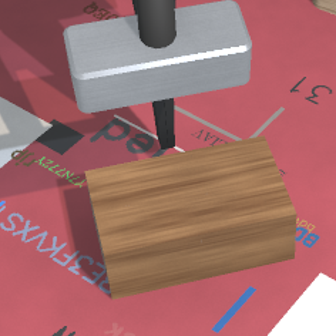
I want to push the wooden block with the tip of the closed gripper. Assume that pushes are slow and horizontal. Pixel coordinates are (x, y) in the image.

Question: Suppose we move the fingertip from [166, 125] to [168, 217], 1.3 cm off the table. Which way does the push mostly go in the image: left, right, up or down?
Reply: down

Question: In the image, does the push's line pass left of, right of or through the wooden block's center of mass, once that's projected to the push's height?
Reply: Left of it

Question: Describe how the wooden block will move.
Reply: It slides, and turns counterclockwise by about 15° (seen from above).
